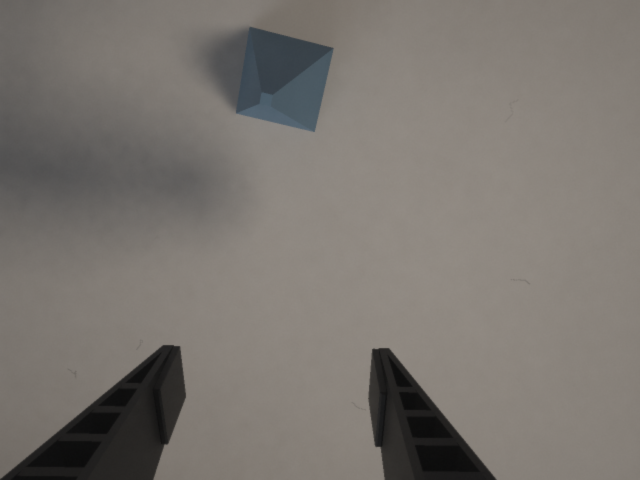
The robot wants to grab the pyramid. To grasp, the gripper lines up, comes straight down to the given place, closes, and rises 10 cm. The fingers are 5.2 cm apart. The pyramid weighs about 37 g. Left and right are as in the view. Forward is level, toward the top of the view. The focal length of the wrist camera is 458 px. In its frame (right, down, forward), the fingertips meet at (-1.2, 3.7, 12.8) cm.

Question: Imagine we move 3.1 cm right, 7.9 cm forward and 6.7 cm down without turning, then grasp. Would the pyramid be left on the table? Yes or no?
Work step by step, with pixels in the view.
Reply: Open fingertips: (298, 60) and (448, 63)
Their height above the table: 5.2 cm
Way in: a finger hits the pyramid at (282, 86).
Answer: Yes

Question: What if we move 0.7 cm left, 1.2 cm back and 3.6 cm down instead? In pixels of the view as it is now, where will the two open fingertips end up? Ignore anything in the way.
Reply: (194, 333) and (338, 335)

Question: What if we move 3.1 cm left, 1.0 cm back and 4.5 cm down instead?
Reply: (137, 314) and (275, 316)

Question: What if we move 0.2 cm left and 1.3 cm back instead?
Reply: (182, 407) and (361, 409)
